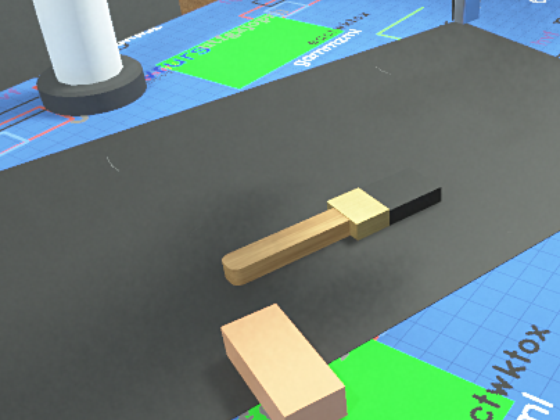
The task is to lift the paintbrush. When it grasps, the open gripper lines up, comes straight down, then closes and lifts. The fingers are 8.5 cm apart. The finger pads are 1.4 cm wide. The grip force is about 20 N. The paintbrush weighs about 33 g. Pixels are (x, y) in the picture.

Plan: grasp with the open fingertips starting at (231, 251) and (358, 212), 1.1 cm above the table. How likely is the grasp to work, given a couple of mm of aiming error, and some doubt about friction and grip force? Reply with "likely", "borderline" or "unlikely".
unlikely
